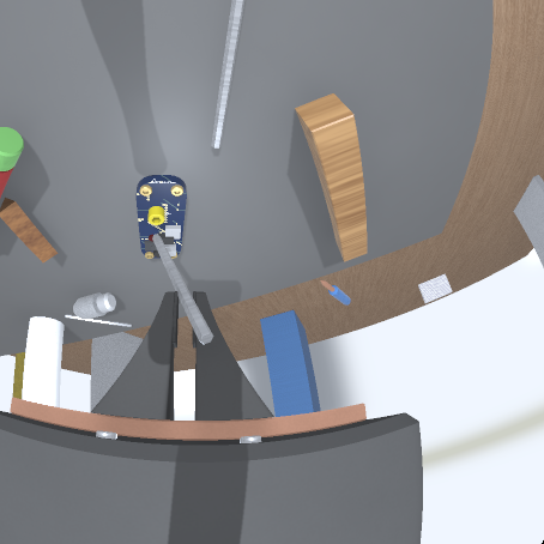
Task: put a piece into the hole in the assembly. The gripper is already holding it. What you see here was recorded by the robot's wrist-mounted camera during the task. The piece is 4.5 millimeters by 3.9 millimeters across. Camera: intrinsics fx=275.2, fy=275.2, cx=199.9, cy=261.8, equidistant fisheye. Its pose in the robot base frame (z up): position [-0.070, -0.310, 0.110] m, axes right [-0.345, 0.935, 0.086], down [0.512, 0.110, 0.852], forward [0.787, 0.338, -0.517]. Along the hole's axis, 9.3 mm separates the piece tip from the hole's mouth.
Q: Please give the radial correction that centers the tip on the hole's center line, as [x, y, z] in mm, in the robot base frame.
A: [-3.1, -0.7, 0.0]

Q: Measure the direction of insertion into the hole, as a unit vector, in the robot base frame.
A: [0.00, 0.00, -1.00]

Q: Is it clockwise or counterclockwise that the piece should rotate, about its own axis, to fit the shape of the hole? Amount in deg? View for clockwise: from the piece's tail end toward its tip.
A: Can't tell exactly from this view: probably between 32° clockwise and 21° counterclockwise. A closer look or another angle would help.

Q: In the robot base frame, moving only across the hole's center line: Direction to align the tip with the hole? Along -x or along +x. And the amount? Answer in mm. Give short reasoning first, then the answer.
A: Move right ≈ 0.0 mm, along [-0.22, 0.98, 0.00]
Move to the far side ≈ -3.2 mm, along [0.98, 0.22, 0.00]
x: 0.0 × -0.22 + -3.2 × 0.98 = -3.1 mm
=> 3.1 mm -x

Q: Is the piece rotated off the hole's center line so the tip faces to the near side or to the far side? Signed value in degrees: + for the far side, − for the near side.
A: +32

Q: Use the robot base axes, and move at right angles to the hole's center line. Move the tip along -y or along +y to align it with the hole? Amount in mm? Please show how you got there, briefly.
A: Move right ≈ 0.0 mm, along [-0.22, 0.98, 0.00]
Move to the far side ≈ -3.2 mm, along [0.98, 0.22, 0.00]
y: 0.0 × 0.98 + -3.2 × 0.22 = -0.7 mm
=> 0.7 mm -y

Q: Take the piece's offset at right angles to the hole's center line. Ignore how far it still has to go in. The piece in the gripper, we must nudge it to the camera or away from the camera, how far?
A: To the camera, 3.2 mm.

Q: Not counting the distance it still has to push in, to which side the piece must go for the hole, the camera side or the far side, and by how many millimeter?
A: To the camera side, 3.2 mm.

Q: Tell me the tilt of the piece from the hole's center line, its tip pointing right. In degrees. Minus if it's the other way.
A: -10

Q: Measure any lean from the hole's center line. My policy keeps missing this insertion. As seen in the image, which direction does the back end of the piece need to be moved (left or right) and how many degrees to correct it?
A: Left, 10 degrees

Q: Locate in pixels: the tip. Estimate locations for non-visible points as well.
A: x=156, y=237

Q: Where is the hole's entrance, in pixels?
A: x=156, y=220

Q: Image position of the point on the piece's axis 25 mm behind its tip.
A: x=165, y=257

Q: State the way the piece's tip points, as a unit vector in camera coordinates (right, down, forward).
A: [-0.31, -0.44, 0.84]

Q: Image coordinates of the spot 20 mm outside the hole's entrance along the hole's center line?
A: x=156, y=250

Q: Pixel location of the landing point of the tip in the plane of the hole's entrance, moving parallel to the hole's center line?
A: x=156, y=224
